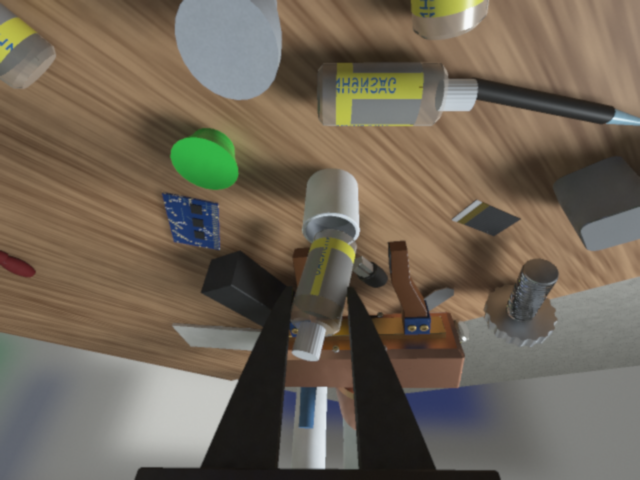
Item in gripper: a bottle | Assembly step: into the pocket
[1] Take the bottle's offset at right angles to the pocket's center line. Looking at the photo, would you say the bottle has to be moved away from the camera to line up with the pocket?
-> No
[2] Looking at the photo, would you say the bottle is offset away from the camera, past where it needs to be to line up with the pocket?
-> Yes
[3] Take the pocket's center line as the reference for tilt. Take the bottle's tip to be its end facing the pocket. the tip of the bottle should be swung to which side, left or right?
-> left
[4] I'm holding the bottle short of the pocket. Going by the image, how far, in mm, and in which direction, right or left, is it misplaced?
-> 3 mm, right
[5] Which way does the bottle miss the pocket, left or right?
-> right
